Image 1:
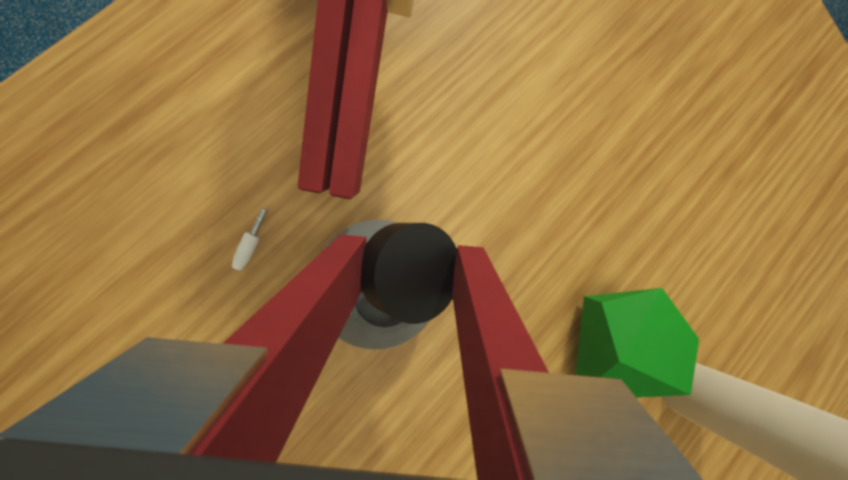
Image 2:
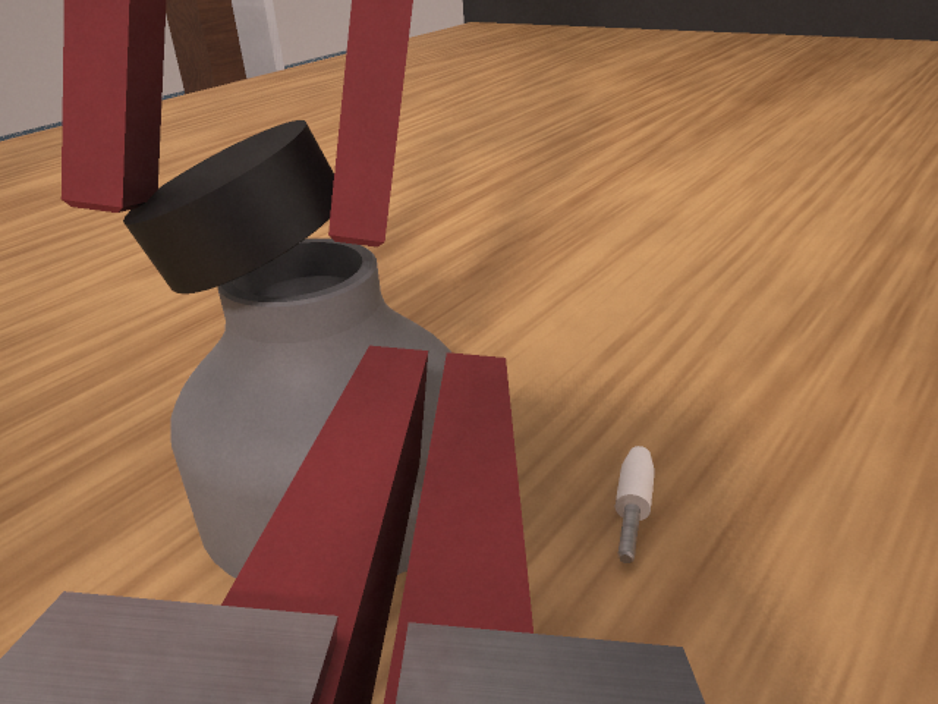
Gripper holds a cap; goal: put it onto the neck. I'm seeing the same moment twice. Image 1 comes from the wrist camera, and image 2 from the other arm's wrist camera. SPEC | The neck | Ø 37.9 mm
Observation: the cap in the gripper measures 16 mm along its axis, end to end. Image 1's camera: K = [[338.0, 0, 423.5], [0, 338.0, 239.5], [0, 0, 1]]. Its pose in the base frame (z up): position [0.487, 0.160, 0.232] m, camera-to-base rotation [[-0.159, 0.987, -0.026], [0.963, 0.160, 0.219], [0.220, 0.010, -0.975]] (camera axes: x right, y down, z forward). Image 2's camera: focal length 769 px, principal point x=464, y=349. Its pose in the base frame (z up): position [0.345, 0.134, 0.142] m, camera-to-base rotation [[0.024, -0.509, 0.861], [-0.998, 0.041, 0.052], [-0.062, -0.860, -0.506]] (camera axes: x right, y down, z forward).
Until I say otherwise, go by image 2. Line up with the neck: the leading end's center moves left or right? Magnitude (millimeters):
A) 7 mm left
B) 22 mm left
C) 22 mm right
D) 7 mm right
D
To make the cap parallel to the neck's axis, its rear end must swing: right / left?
Right
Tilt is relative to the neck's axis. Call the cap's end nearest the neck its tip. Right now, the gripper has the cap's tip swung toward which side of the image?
Right
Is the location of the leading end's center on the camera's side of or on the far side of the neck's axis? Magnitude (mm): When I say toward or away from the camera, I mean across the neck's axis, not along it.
13 mm to the camera's side
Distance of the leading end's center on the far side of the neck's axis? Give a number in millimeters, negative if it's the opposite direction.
-13
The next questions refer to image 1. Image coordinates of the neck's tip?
x=386, y=295
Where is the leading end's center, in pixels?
x=401, y=268
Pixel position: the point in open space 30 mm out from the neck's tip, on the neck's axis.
x=394, y=308
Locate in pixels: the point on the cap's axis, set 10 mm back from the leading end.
x=413, y=271
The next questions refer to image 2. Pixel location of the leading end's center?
x=258, y=238
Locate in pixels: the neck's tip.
x=297, y=267
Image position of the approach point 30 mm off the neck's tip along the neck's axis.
x=273, y=142
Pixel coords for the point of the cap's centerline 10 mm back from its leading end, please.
x=232, y=197
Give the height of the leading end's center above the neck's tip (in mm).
14
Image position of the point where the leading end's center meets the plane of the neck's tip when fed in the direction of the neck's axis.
x=270, y=296
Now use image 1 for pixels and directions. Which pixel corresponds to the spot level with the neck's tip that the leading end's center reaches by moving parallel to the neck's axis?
x=397, y=265
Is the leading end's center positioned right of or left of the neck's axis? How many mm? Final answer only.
5 mm right
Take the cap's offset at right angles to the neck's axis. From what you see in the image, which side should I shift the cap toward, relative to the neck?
The left
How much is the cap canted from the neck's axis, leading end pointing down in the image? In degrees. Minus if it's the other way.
-2
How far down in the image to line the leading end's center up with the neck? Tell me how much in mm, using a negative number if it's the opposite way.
14
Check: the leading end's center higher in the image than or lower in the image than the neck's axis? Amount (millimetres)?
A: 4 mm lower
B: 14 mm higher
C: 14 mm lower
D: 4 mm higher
B
